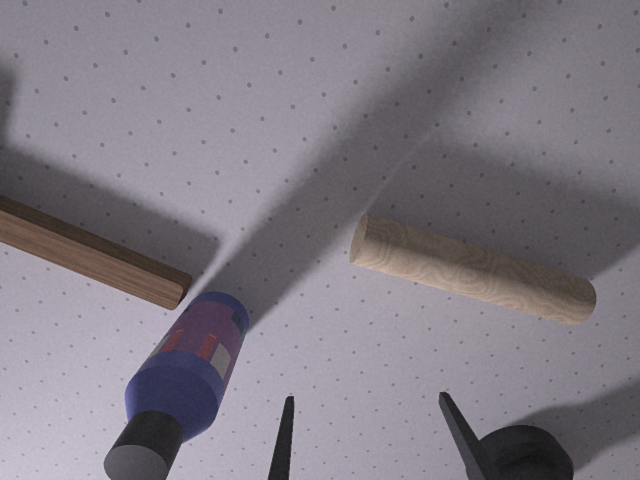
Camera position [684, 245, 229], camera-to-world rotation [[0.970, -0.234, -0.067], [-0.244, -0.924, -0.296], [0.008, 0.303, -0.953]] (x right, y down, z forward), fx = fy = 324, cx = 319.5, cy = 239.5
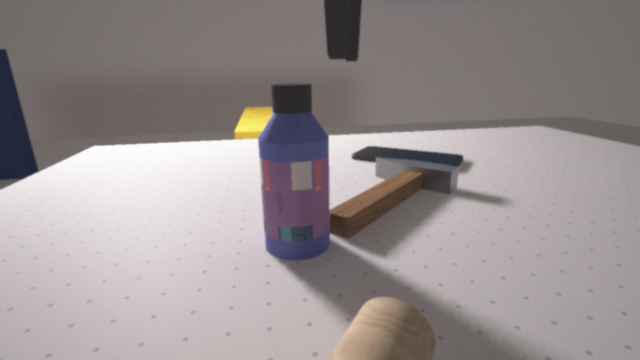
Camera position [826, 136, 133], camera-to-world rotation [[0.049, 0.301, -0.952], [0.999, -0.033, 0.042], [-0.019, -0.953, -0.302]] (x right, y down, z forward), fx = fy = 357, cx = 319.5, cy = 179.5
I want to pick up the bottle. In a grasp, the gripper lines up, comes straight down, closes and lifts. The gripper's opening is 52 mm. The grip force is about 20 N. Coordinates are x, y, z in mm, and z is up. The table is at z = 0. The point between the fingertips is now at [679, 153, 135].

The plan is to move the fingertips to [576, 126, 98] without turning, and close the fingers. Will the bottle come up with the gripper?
Yes
